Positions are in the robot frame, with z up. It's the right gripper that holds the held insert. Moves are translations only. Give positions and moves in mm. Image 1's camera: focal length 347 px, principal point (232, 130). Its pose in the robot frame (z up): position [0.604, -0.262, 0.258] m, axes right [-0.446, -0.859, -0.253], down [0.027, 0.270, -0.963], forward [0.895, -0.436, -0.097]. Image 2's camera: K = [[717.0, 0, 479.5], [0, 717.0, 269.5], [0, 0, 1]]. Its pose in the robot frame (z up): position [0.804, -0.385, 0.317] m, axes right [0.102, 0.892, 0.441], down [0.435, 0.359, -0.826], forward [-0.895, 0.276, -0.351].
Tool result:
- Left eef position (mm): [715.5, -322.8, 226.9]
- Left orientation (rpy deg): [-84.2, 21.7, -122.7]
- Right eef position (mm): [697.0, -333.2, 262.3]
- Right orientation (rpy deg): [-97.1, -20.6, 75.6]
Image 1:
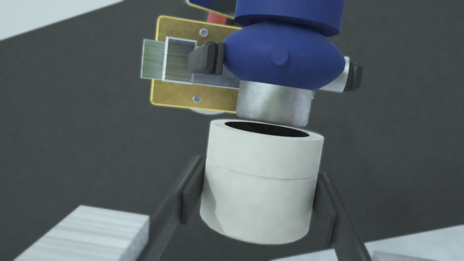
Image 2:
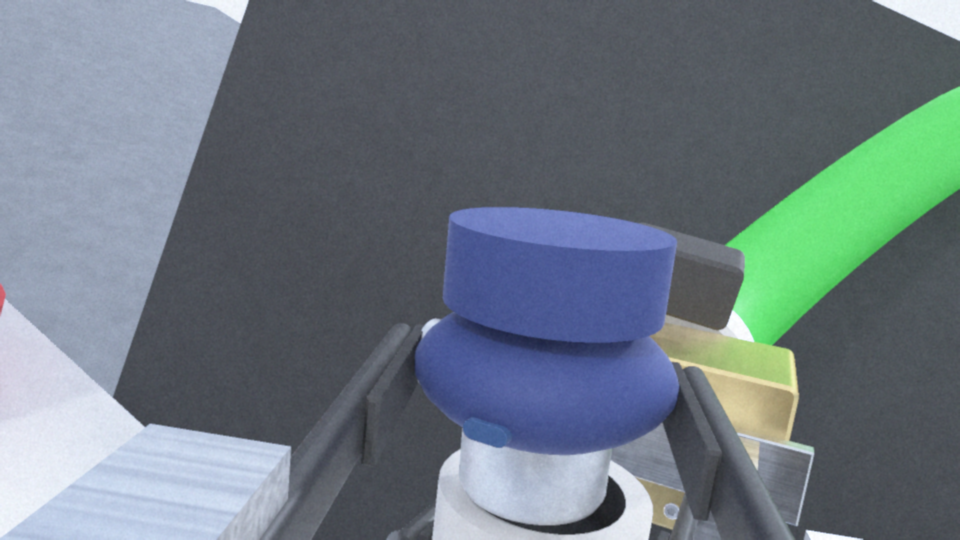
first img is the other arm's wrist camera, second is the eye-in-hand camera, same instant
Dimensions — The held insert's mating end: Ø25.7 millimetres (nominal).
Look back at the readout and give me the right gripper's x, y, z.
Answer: [697.0, -333.2, 262.3]
